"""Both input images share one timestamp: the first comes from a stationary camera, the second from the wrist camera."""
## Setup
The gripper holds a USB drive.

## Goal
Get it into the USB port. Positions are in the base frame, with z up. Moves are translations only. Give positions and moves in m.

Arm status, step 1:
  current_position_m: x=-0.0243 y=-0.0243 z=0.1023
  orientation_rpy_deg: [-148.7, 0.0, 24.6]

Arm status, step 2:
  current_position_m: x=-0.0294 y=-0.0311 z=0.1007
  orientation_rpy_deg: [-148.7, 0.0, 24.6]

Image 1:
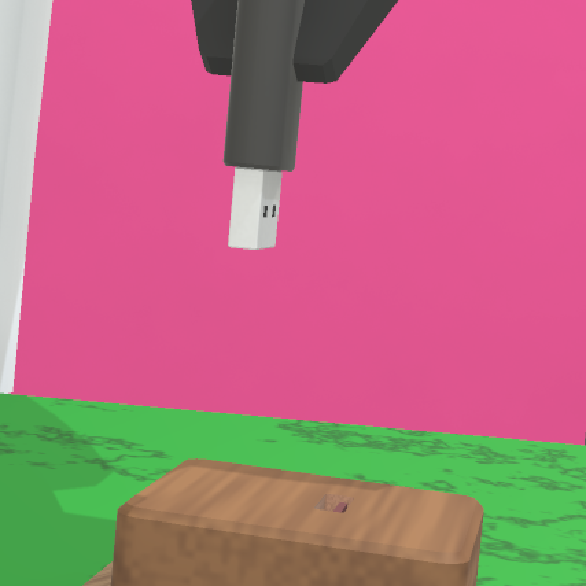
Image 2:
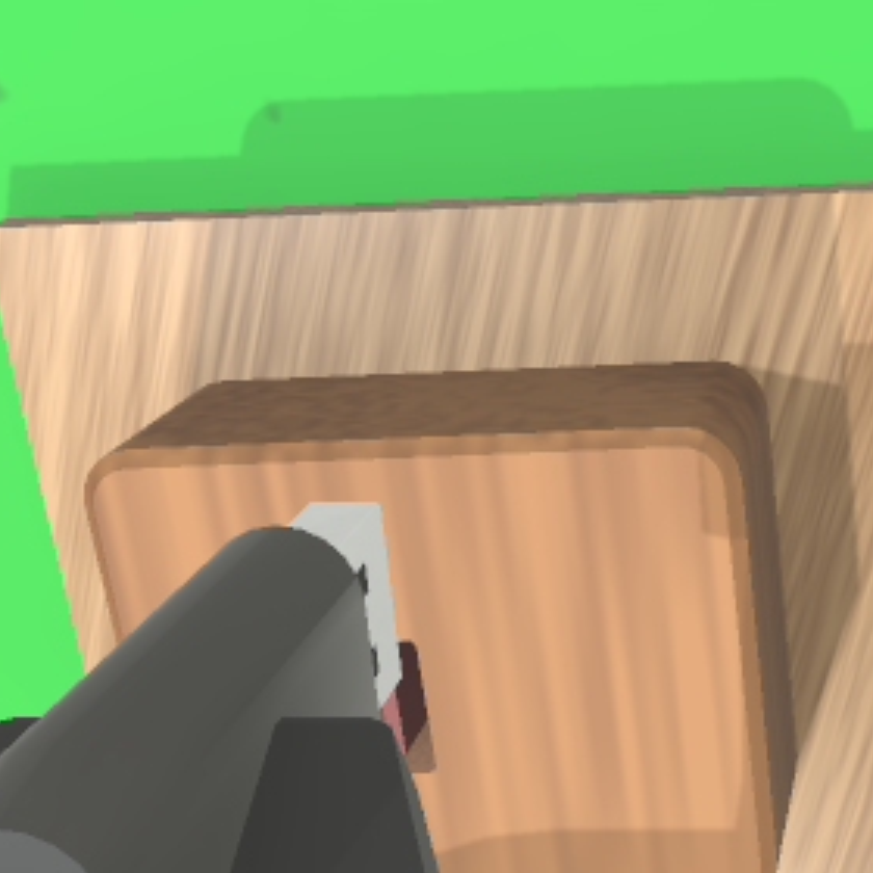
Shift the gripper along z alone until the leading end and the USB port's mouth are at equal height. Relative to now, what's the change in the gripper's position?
x=0.0000 y=0.0000 z=-0.0431

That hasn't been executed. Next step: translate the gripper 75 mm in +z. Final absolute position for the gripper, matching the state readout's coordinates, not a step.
x=-0.0294 y=-0.0311 z=0.1757
